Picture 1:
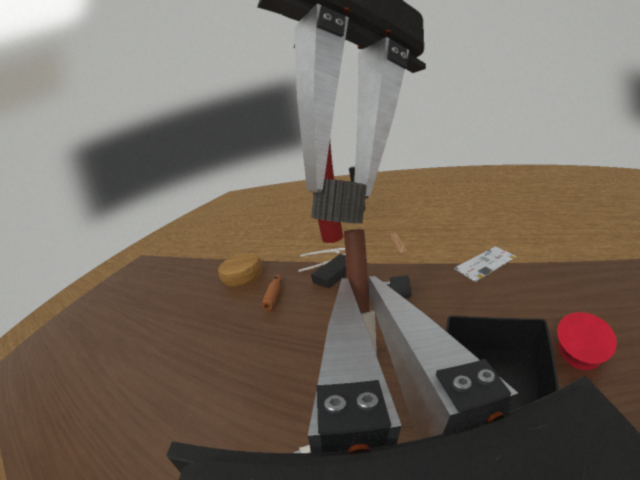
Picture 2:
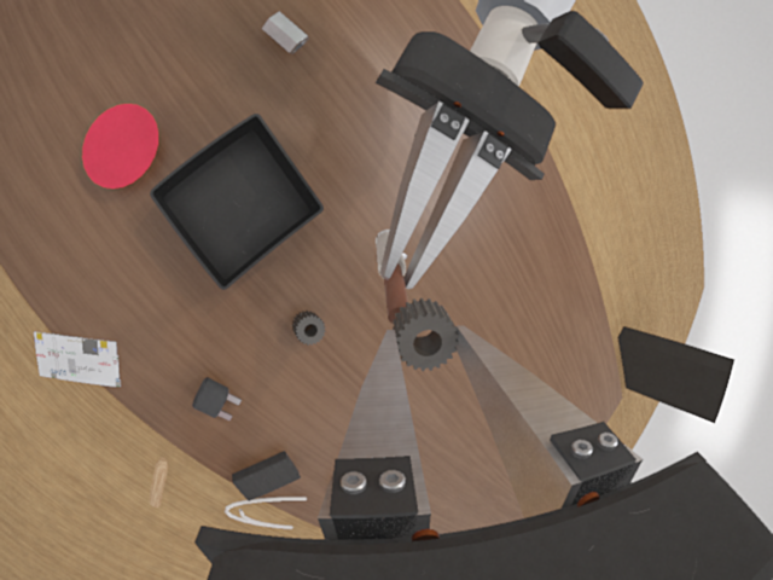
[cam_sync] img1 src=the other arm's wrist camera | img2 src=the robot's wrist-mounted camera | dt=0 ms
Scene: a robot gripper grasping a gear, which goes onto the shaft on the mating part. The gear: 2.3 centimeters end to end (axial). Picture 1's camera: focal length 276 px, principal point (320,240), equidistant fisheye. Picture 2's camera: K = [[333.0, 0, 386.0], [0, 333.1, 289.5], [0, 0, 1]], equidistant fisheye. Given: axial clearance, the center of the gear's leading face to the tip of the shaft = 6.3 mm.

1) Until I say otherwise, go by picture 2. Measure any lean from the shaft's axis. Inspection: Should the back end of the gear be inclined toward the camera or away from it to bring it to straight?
The back end should be inclined 17° away from the camera.

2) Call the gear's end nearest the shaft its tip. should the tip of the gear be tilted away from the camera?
no

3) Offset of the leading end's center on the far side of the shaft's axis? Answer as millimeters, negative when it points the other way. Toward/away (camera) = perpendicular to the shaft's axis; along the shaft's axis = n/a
3

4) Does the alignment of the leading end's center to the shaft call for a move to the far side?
No

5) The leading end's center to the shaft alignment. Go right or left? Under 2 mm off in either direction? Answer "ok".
Left

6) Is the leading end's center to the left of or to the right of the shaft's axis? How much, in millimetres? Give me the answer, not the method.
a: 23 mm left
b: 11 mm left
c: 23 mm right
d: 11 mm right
d
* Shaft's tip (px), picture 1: (354,230)
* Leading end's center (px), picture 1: (336,220)
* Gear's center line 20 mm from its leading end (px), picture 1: (340,186)
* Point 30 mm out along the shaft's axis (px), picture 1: (350,184)
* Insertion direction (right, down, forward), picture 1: [0.06, 0.99, -0.12]
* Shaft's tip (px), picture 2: (399,316)
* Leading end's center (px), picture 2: (421,324)
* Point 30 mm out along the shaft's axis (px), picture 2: (405,355)
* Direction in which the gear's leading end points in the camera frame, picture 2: [-0.05, -0.30, 0.95]
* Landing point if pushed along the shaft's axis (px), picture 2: (419,317)
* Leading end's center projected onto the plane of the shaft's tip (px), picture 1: (337,230)
